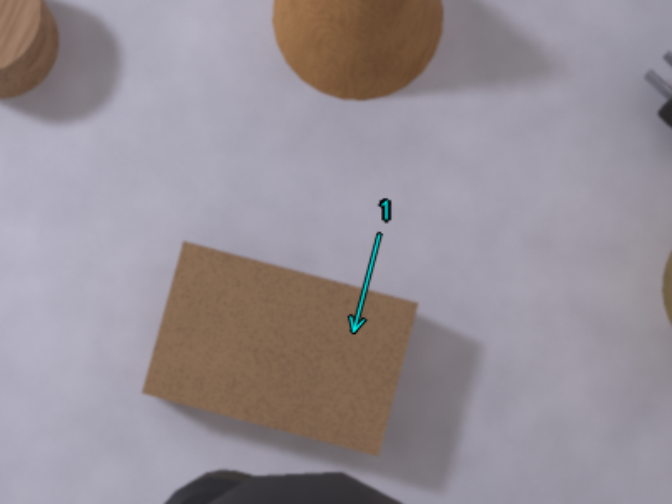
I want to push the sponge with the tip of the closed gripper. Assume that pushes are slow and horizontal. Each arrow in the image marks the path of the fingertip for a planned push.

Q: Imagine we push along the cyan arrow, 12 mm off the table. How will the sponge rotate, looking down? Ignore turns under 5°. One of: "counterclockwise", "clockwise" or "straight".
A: clockwise
